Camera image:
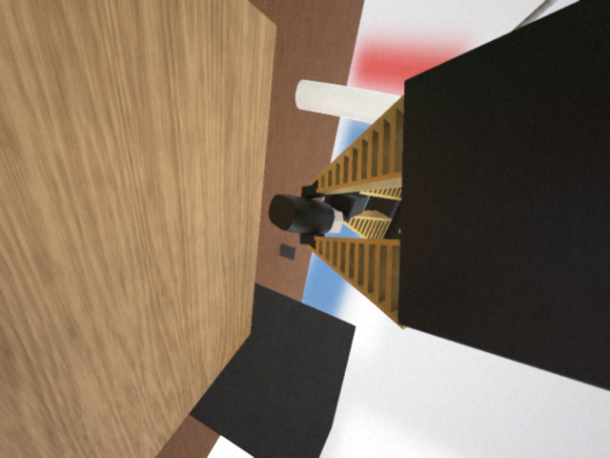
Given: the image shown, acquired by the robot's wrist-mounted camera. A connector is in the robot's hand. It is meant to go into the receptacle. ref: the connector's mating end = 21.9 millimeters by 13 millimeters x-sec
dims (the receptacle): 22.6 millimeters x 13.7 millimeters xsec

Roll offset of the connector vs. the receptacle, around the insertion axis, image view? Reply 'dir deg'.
ccw 5

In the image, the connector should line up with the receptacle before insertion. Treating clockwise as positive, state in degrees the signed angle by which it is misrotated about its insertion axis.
-5°

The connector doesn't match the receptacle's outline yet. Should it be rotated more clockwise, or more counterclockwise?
It should be rotated more clockwise.

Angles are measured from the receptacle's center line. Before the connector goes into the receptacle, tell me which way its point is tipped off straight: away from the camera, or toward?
Toward

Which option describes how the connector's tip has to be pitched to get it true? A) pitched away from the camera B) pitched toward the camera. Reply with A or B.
A

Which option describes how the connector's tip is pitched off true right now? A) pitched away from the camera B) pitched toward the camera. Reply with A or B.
B

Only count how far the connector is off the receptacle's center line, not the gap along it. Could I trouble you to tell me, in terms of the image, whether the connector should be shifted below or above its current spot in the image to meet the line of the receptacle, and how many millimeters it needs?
Above, 8.9 mm

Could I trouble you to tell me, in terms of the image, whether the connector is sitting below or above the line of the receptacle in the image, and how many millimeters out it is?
Below, 8.9 mm

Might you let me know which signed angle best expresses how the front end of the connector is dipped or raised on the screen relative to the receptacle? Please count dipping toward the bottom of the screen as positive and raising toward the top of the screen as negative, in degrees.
+16°

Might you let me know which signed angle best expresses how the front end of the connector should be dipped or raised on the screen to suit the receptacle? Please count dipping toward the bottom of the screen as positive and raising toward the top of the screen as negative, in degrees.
-16°

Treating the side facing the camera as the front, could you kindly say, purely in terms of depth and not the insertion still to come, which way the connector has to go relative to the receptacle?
Toward the back

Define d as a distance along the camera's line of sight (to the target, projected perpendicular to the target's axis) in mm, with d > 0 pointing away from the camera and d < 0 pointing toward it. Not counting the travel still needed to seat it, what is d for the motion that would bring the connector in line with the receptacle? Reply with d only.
4.9

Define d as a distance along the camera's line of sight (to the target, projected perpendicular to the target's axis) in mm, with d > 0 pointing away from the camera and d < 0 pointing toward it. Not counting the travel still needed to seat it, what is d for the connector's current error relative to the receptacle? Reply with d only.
-4.9
